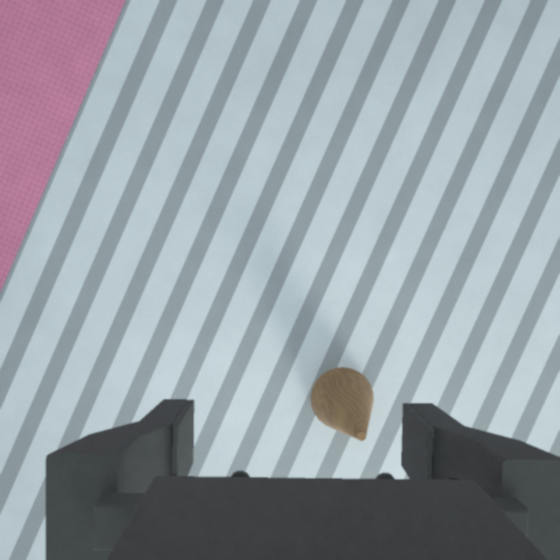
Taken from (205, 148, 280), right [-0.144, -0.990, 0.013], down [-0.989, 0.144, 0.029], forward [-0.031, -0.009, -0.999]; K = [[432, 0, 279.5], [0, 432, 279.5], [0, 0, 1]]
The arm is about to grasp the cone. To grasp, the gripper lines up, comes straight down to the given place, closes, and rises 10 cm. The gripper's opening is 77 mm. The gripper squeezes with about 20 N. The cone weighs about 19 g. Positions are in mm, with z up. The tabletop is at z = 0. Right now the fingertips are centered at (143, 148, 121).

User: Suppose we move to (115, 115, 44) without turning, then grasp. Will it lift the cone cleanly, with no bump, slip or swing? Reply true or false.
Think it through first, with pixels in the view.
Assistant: Open fingertips: (286, 419) and (425, 421)
Their height above the table: 44 mm
Way in: clear.
The fingers overlap it by 19 mm from their tips.
Width at the pads: 15 mm
Once gripped, the pads press on it about 15° from head-on.
Weight: about 19 g
Center of mass: (346, 407), 0 mm horizontally from the middle of where it's gripped
The pads can hold that.
Answer: true

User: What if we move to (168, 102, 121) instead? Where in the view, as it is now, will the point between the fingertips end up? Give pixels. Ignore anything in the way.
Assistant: (410, 349)

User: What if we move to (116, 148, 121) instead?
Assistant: (308, 505)
